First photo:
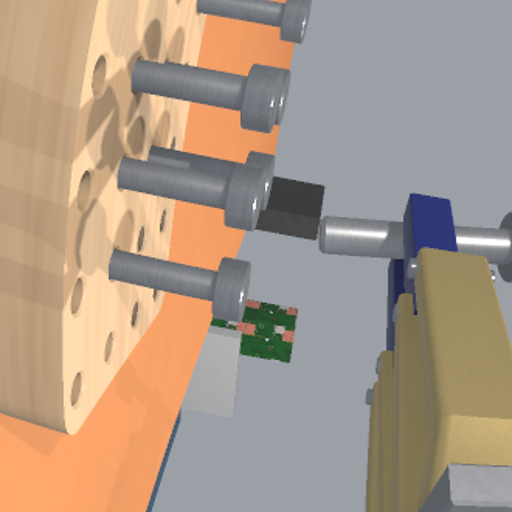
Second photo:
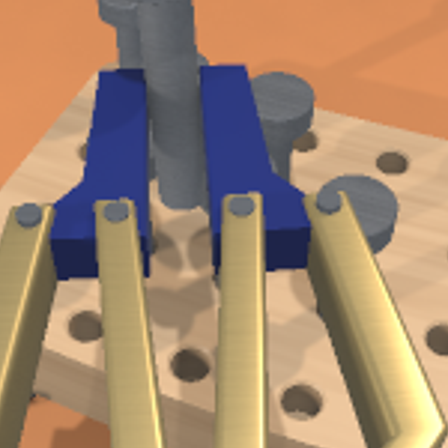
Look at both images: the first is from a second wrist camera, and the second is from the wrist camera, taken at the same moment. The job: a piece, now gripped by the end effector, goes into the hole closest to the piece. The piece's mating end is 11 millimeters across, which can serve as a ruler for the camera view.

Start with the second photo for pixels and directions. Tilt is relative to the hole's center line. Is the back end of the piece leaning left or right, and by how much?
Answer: Left, 2.4°
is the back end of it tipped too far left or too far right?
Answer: left
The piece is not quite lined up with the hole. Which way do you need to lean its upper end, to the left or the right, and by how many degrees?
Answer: To the right, 2.4°
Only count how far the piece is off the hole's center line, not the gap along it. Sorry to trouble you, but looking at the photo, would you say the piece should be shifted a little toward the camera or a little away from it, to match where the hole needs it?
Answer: toward
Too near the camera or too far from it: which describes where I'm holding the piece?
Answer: Too far from it.
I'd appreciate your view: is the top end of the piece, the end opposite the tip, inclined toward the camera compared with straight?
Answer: No
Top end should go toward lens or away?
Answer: toward
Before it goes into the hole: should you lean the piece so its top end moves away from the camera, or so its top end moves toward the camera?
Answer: toward
